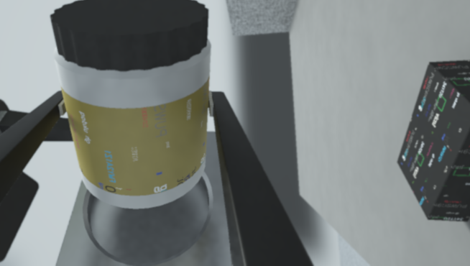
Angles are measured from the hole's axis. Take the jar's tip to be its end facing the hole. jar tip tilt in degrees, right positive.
-2.7

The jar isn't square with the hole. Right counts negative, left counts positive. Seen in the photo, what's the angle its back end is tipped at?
-2.7°

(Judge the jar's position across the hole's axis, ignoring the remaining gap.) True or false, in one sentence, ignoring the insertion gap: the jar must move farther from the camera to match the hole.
False, it must not move farther from the camera.

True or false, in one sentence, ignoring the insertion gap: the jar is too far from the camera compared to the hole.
True, it is too far from the camera.

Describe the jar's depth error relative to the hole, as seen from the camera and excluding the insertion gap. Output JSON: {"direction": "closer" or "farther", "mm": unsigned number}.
{"direction": "farther", "mm": 5}

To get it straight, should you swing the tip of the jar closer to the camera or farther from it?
farther
